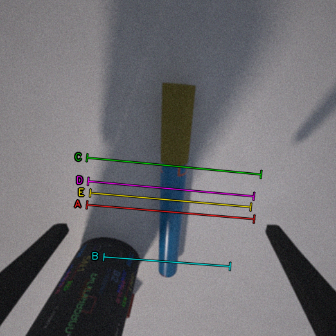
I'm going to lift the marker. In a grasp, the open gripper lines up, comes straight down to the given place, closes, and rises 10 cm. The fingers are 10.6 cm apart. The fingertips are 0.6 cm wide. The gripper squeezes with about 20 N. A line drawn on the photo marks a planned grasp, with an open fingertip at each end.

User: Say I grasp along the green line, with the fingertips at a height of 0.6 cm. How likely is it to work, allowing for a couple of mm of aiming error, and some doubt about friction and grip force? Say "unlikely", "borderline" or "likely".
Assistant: likely
